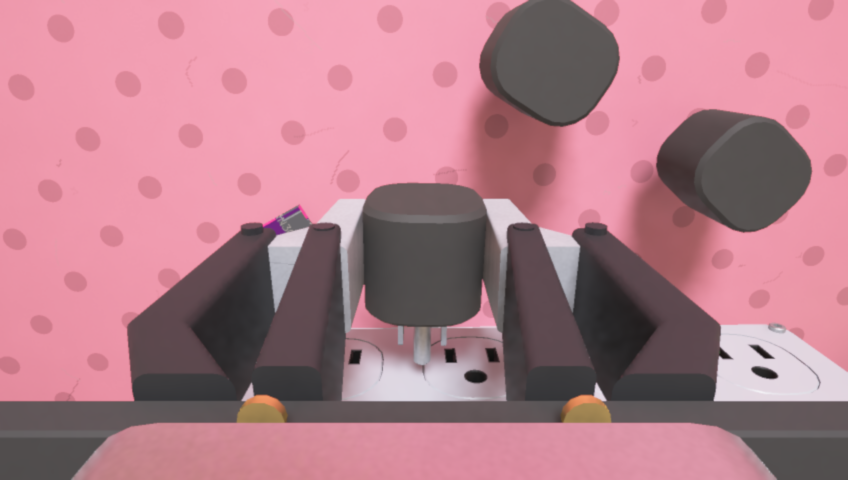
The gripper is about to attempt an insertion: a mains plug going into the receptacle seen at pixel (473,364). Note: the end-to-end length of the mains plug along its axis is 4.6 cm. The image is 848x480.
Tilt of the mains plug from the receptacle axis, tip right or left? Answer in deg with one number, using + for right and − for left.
-1.0
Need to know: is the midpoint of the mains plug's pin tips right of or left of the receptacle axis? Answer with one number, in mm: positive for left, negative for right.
+15.0
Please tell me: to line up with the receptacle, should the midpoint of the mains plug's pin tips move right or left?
right
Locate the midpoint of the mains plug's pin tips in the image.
[421, 349]
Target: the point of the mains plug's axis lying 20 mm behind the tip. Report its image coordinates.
[423, 286]
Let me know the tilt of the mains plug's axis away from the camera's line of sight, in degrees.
58.2
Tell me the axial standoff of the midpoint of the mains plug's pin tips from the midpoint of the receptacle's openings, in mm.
5.1
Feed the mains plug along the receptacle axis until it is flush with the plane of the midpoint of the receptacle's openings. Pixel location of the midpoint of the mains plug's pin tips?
[422, 364]
